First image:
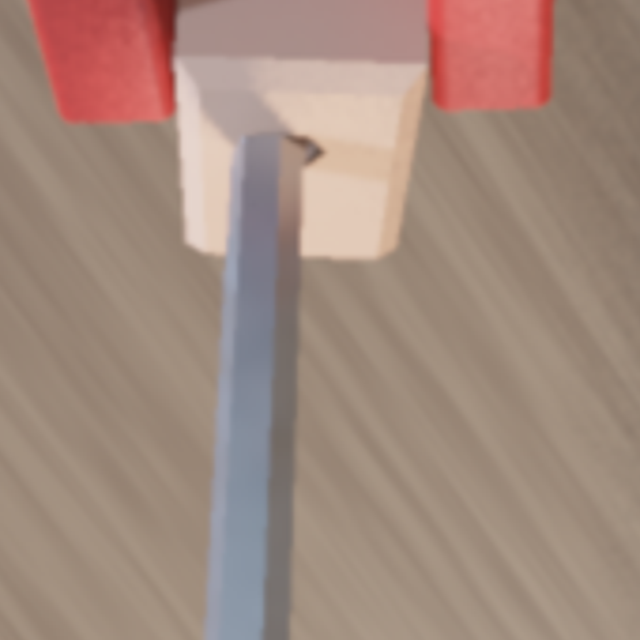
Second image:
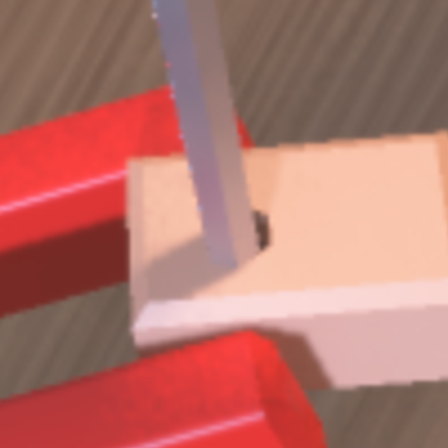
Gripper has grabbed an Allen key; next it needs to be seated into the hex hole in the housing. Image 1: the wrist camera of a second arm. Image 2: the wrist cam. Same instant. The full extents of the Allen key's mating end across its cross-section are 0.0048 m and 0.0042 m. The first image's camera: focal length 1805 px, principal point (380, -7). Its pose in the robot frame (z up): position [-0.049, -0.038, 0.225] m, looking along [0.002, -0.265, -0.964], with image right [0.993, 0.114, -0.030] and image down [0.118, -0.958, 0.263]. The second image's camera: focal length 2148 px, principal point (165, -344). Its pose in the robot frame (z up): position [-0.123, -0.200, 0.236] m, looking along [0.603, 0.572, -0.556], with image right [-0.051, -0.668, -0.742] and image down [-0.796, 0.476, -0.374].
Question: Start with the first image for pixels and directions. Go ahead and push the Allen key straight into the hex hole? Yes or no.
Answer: No. Roll the Allen key 10° clockwise, as seen from its tail end. Shift the Allen key 1 mm right and 1 mm away from the camera. Then guide it straight in.
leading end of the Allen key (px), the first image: (267, 147)
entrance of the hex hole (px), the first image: (285, 151)
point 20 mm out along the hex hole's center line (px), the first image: (274, 452)
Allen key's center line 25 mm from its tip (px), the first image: (251, 533)
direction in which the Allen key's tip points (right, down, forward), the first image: [0.00, -0.84, 0.54]
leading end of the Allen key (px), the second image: (231, 245)
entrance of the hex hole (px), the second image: (241, 232)
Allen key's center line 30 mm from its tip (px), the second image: (193, 52)
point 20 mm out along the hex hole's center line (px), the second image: (223, 109)
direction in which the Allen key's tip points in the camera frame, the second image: [0.12, 0.67, 0.74]
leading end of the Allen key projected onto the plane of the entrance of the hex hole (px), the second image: (232, 246)
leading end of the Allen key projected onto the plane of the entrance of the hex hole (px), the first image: (268, 144)
